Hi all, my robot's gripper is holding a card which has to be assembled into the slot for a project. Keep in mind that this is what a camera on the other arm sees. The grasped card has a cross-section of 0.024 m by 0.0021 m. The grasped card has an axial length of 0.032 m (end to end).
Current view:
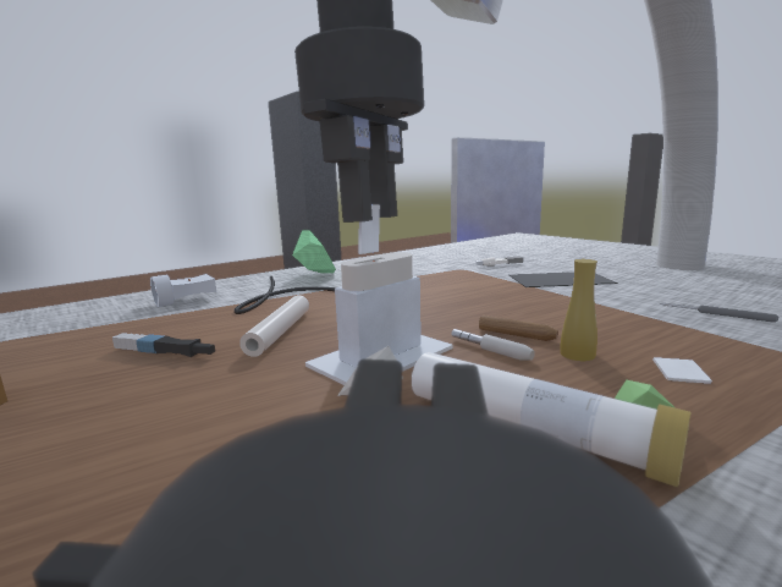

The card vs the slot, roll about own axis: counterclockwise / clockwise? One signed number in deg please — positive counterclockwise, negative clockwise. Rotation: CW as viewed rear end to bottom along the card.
19.5

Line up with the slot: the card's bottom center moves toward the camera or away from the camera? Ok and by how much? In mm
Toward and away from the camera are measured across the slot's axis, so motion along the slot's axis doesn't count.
Unclear from this view: probably between 18 mm toward and 1 mm away. A closer look or another angle would help.

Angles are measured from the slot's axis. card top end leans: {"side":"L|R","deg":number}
{"side":"R","deg":3.7}

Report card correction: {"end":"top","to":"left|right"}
{"end":"top","to":"left"}

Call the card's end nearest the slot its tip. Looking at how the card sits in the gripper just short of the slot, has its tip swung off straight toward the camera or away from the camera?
Its tip has swung 3.6° toward the camera.

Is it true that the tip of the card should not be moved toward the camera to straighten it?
Yes
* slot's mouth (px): (368, 260)
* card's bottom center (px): (368, 252)
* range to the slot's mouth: 29.8 cm
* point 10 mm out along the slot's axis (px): (368, 245)
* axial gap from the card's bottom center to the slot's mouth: 5 mm
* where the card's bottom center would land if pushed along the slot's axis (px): (369, 259)
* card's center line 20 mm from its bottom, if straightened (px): (367, 222)
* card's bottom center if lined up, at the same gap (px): (368, 253)
